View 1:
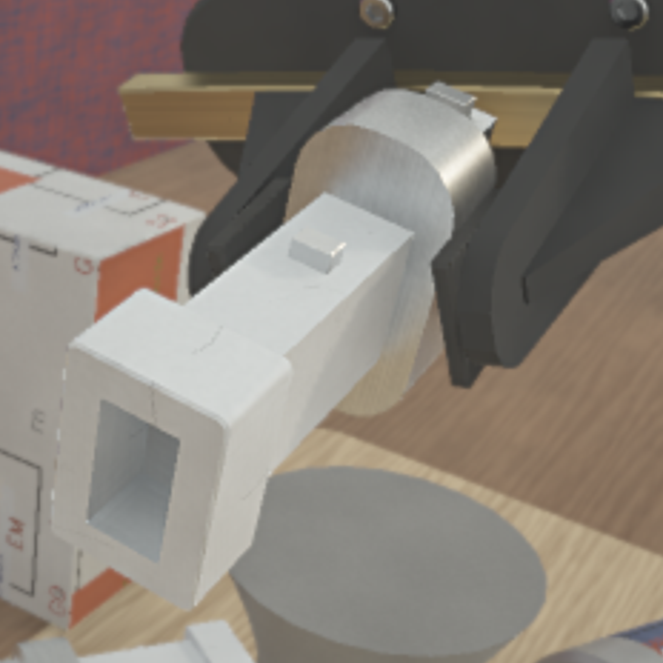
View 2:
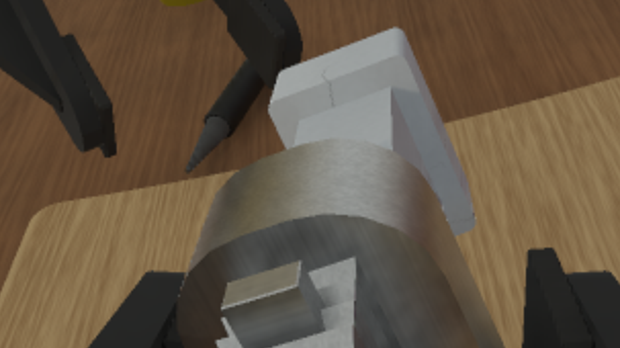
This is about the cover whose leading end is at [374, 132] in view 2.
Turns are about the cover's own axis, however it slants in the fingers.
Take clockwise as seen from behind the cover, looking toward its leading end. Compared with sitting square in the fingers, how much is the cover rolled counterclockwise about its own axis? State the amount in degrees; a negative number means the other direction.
+22
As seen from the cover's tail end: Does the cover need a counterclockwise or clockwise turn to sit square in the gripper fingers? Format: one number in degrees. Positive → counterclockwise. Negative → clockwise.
-22
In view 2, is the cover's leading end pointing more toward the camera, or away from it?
Away
